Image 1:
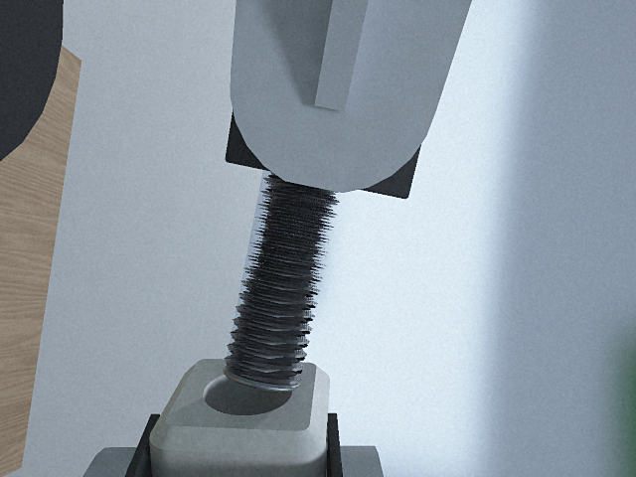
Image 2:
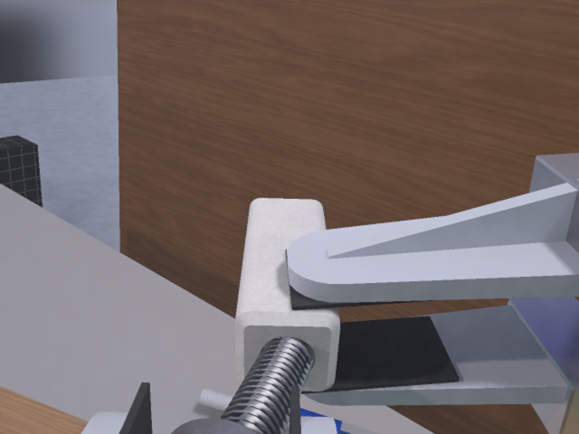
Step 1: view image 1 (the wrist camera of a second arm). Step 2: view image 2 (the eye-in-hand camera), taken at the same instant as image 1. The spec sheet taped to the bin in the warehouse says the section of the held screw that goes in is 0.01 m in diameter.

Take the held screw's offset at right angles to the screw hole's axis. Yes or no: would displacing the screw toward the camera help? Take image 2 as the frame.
No
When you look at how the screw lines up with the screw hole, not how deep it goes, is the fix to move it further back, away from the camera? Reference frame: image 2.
Yes
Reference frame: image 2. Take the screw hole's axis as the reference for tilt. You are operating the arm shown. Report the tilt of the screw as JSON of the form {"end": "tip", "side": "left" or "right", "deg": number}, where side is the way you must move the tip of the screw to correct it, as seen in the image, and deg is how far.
{"end": "tip", "side": "left", "deg": 16}
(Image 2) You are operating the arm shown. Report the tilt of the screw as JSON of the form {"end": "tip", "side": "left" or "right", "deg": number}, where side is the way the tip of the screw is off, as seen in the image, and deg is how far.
{"end": "tip", "side": "right", "deg": 16}
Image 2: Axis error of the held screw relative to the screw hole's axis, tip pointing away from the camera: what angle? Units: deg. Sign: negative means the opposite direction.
12
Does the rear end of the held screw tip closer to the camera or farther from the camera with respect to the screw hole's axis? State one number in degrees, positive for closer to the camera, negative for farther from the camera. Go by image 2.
12
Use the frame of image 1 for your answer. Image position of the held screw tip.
(260, 379)
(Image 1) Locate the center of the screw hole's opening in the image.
(248, 391)
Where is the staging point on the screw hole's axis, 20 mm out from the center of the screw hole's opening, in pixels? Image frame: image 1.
(245, 233)
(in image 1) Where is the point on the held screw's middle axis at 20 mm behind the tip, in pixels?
(295, 219)
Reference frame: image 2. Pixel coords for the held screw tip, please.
(287, 358)
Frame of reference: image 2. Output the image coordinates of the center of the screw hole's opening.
(287, 359)
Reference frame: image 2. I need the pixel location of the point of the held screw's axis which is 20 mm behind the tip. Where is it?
(252, 427)
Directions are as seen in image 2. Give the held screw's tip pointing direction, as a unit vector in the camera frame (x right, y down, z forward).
[0.26, -0.27, 0.93]
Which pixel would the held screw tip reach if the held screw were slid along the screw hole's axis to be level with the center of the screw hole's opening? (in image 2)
(287, 352)
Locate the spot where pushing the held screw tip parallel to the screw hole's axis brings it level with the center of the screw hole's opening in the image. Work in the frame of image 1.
(261, 391)
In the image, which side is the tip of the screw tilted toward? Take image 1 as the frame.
Left
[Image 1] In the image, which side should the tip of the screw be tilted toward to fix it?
Right
